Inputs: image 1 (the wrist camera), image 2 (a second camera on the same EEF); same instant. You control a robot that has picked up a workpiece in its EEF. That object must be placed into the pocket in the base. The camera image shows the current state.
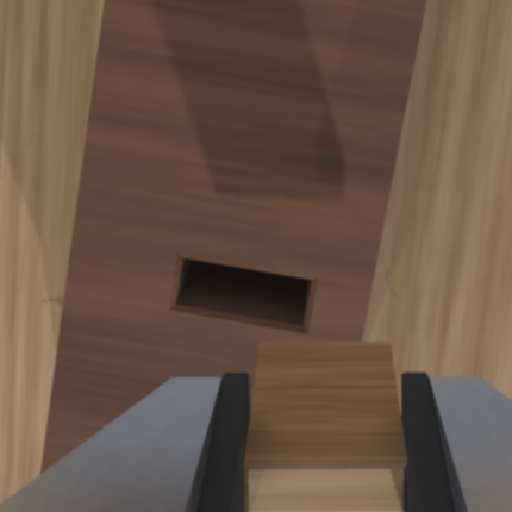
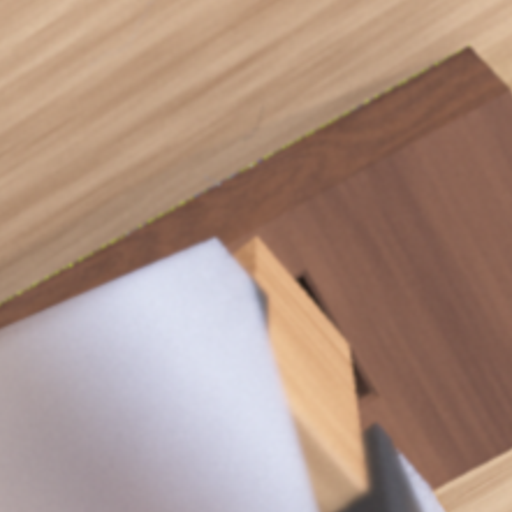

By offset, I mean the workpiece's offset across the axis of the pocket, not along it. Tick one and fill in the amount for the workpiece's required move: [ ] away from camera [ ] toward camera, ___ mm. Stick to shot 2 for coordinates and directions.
Away from camera, 10.1 mm
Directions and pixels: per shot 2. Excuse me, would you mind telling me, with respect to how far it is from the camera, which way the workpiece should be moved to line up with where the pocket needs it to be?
Farther from the camera
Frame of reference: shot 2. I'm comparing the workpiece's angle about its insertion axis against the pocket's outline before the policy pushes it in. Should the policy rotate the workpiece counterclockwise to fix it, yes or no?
No.
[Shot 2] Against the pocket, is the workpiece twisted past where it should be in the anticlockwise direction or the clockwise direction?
anticlockwise
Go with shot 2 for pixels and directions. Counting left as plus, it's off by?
2.3 mm
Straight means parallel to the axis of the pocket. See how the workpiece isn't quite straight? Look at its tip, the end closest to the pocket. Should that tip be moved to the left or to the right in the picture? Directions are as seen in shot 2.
Left
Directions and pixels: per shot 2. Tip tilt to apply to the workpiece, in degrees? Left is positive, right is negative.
+2°
